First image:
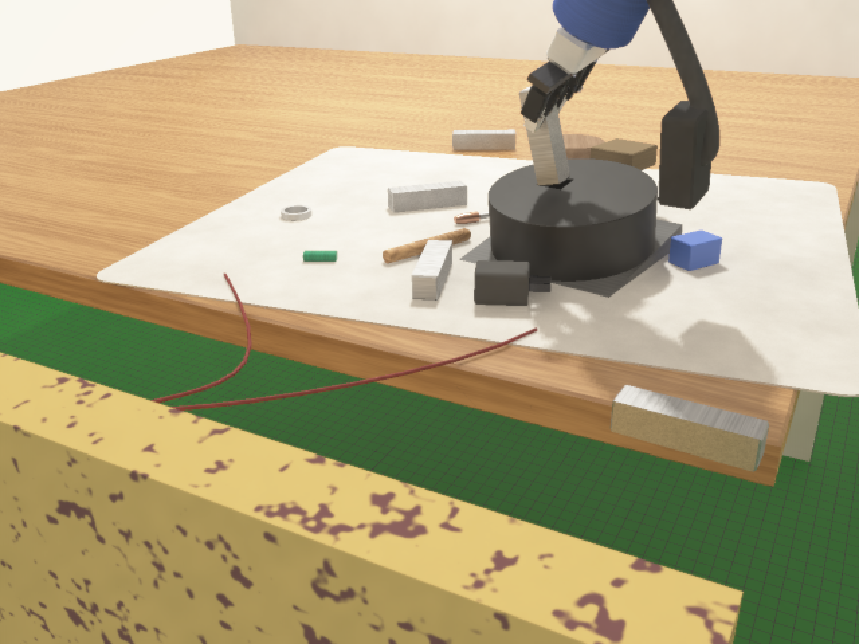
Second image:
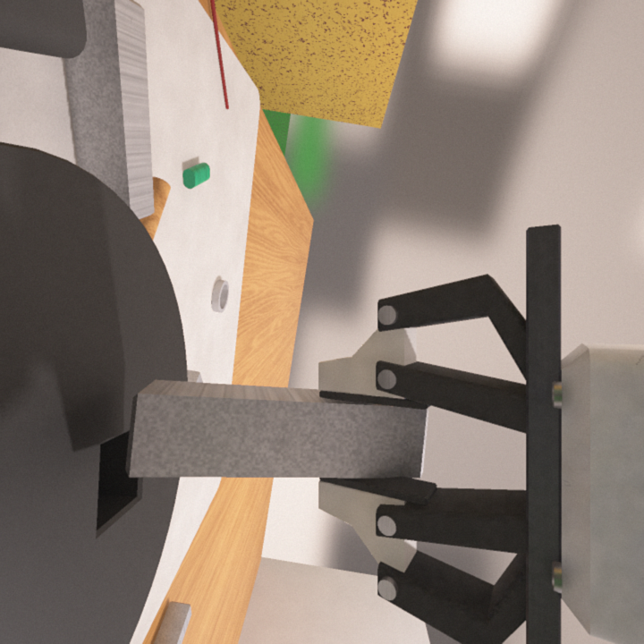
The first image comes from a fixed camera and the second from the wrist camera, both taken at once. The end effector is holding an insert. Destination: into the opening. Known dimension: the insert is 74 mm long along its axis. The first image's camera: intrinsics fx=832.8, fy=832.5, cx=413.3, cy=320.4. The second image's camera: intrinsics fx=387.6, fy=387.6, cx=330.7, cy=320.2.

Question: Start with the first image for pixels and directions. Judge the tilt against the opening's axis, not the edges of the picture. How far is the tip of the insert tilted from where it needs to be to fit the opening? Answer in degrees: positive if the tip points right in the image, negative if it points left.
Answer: +10°
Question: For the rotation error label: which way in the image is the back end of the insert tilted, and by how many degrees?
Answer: Left, 10°
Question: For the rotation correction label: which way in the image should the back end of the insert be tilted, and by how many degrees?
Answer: Right, 10°
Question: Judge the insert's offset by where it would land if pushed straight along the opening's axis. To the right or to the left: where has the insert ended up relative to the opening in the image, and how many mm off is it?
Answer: To the left, 1 mm
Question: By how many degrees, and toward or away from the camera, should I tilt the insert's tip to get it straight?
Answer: 10 degrees, away from the camera.
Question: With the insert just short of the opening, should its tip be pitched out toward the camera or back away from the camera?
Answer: Back away from the camera
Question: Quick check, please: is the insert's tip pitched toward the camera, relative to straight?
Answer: Yes
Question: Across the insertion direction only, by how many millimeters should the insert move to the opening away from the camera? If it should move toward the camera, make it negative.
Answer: +17 mm
